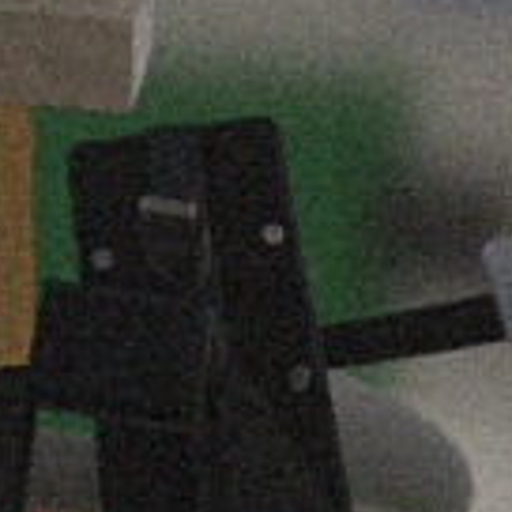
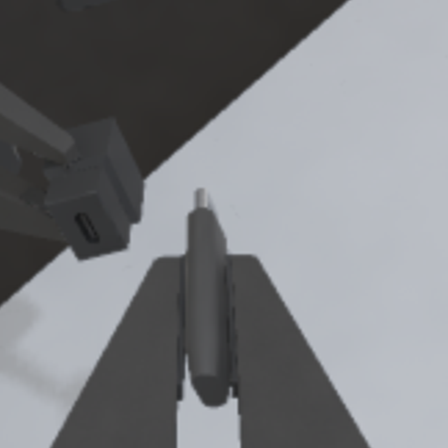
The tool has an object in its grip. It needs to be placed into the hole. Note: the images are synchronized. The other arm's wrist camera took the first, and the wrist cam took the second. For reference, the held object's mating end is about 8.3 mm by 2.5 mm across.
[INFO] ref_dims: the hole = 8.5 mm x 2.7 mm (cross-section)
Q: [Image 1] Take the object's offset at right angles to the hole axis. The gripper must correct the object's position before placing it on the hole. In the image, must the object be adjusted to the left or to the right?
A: To the left

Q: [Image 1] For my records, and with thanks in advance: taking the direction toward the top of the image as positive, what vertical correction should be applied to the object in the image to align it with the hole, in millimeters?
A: -24.4 mm

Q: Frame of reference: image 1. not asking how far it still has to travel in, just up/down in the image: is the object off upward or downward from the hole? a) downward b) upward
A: b
